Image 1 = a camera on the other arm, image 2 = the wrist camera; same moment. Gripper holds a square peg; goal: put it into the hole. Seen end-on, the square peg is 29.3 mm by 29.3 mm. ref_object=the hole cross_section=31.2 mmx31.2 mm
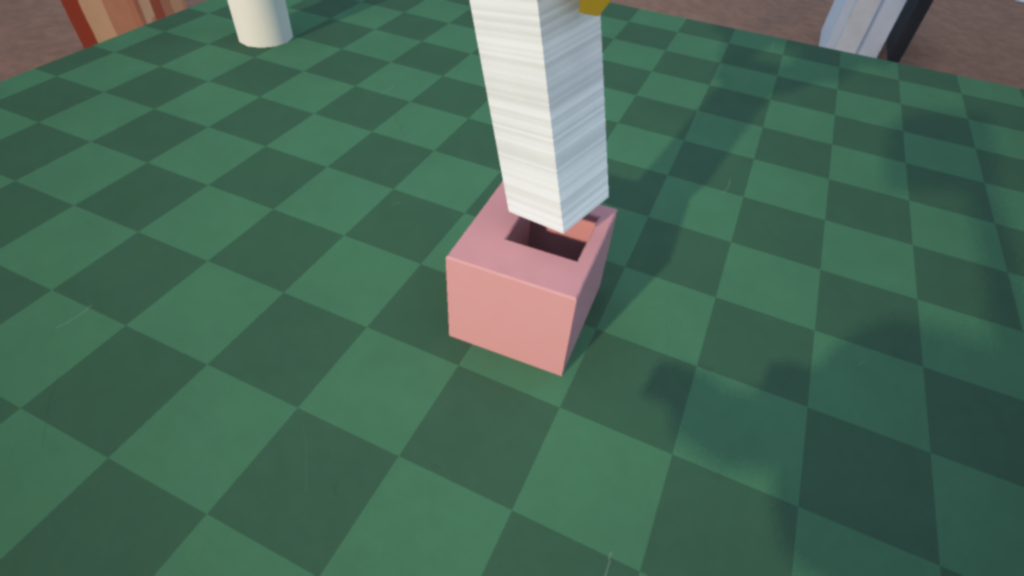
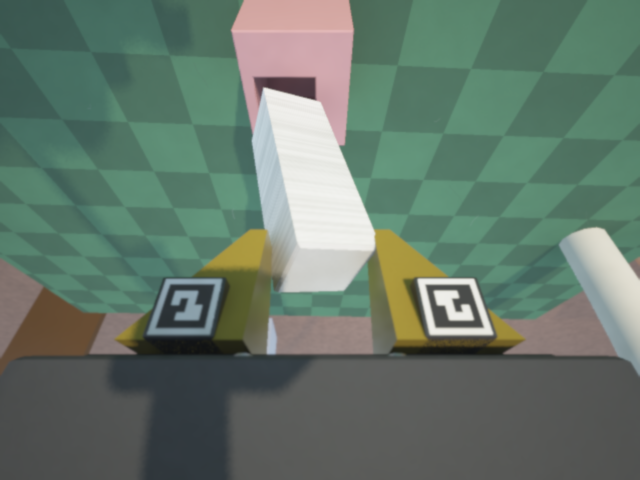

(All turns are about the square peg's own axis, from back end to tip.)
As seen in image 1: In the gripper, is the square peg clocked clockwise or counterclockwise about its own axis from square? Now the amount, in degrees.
21° clockwise

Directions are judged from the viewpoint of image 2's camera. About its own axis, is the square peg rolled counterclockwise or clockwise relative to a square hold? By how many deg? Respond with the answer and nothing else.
21° clockwise

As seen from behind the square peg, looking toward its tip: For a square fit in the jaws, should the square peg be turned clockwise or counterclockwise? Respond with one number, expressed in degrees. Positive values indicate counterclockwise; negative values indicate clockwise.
21
